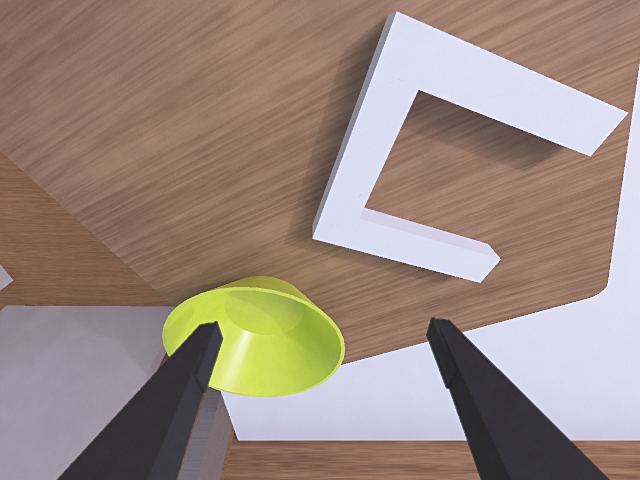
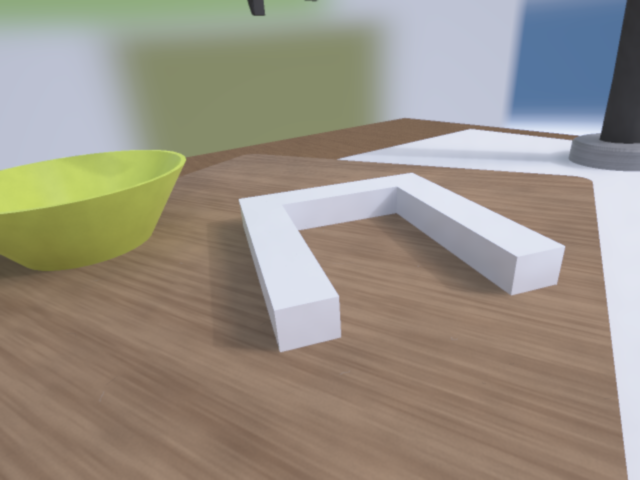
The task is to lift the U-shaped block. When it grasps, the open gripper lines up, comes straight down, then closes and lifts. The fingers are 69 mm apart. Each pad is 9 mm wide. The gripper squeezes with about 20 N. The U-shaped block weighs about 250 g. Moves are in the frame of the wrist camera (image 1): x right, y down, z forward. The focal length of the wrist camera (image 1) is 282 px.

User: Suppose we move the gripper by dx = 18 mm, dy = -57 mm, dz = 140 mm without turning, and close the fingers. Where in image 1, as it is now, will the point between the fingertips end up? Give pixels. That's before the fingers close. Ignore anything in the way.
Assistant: (344, 206)

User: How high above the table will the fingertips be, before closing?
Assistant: 5 mm

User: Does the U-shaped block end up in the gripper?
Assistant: Yes.

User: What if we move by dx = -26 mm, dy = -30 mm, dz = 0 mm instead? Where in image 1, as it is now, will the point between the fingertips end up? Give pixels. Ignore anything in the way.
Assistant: (247, 238)

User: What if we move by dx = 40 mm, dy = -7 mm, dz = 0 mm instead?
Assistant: (445, 305)

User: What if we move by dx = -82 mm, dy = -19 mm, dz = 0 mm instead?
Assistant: (78, 269)

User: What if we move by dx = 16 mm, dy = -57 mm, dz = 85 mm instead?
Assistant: (346, 195)
